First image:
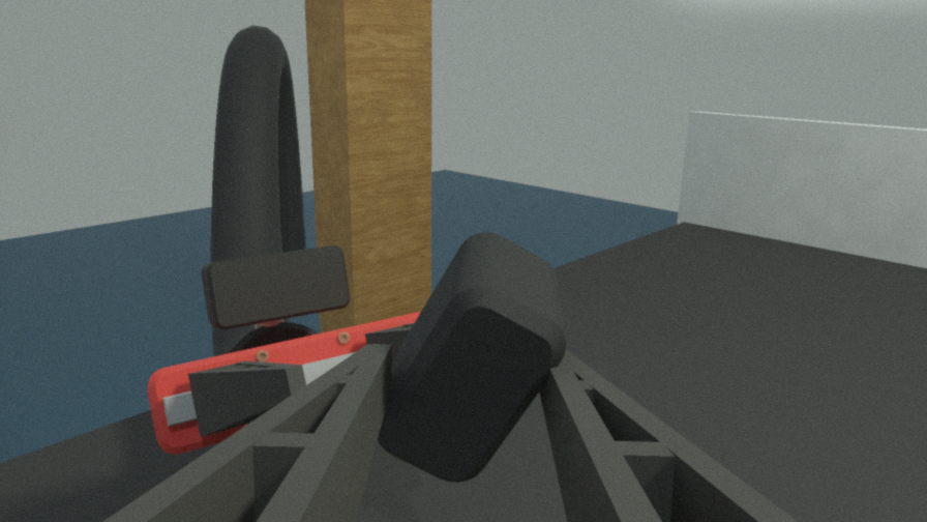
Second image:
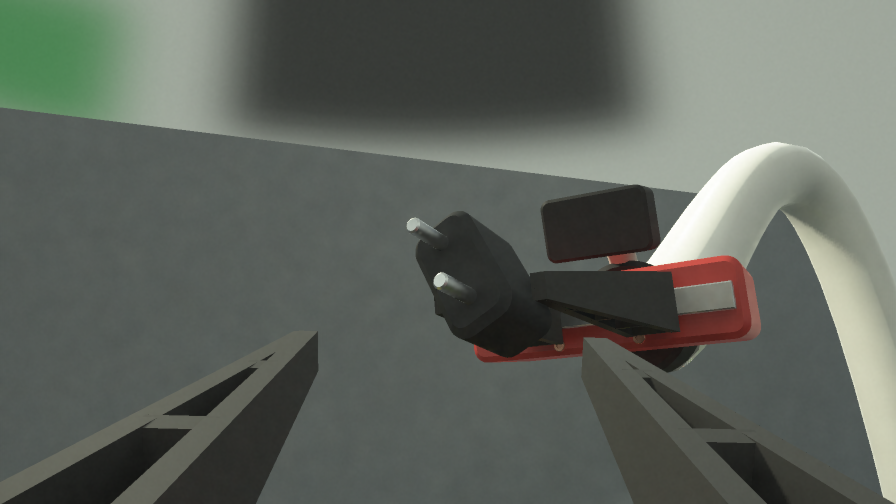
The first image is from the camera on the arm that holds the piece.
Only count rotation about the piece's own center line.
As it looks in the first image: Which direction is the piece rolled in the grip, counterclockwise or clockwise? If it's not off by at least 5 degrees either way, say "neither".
clockwise

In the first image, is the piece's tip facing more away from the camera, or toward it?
away
